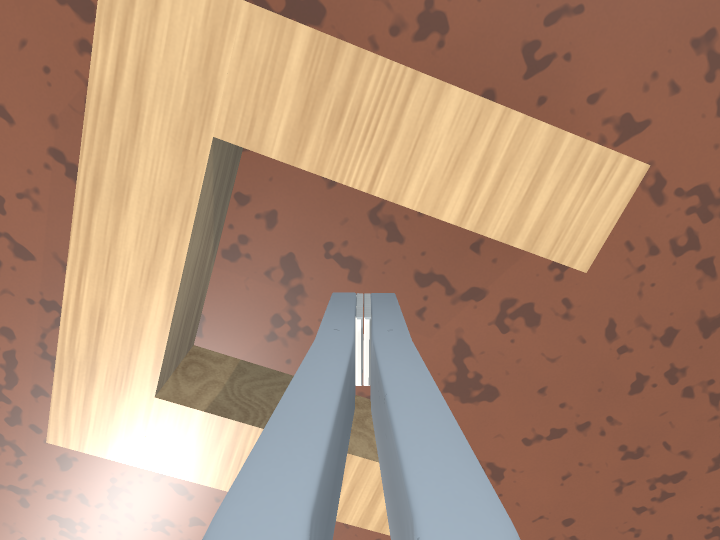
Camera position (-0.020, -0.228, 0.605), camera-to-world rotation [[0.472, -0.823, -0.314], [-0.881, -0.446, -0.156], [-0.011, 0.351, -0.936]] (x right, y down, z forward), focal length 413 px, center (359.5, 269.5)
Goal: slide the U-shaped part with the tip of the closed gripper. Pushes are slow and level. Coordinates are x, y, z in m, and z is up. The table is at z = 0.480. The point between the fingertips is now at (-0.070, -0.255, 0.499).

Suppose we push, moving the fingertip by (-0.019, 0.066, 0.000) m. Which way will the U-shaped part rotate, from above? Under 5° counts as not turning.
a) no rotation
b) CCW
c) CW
a

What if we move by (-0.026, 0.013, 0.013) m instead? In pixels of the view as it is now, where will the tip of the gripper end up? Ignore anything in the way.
(276, 402)

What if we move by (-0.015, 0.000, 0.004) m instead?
(338, 372)

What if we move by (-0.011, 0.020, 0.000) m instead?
(283, 325)

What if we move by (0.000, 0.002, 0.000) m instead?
(357, 320)

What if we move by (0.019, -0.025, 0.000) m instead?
(474, 310)

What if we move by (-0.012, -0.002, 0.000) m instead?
(348, 359)
